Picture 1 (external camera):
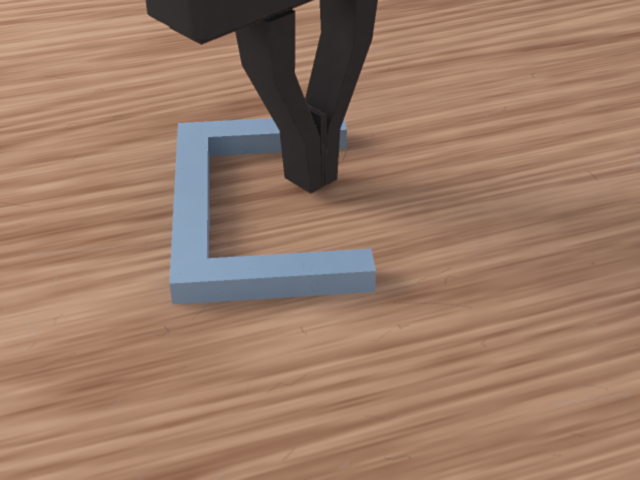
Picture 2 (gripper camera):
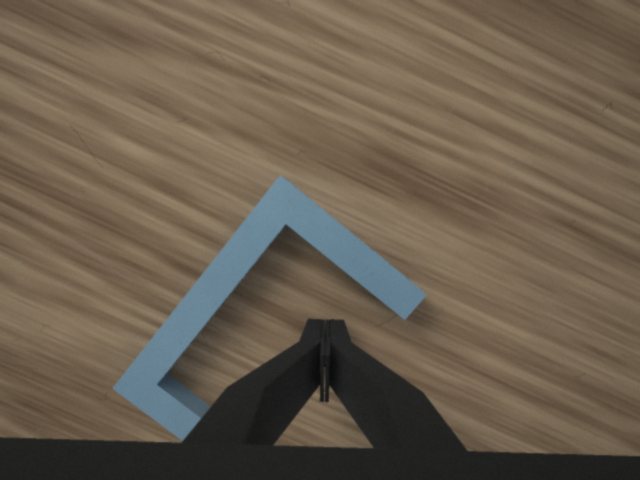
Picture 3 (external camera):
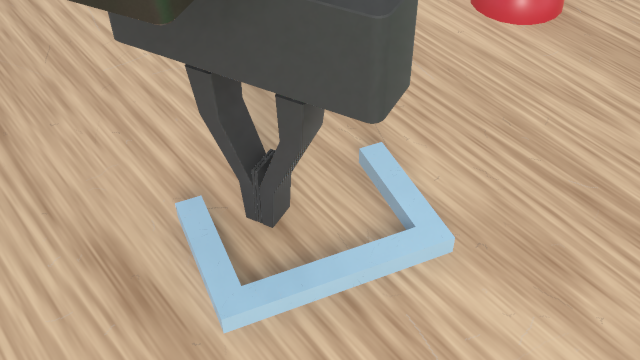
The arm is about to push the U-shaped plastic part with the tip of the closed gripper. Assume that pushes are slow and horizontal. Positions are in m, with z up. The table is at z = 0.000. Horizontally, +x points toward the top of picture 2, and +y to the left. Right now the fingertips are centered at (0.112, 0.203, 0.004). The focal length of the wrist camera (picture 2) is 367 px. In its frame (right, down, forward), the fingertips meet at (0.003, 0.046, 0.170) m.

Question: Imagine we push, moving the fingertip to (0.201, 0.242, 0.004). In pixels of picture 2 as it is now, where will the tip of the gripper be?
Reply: (234, 143)

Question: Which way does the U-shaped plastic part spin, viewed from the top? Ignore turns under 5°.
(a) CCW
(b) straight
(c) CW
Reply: a

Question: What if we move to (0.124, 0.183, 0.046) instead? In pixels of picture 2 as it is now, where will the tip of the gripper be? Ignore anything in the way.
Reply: (383, 353)

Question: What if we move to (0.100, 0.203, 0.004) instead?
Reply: (325, 363)
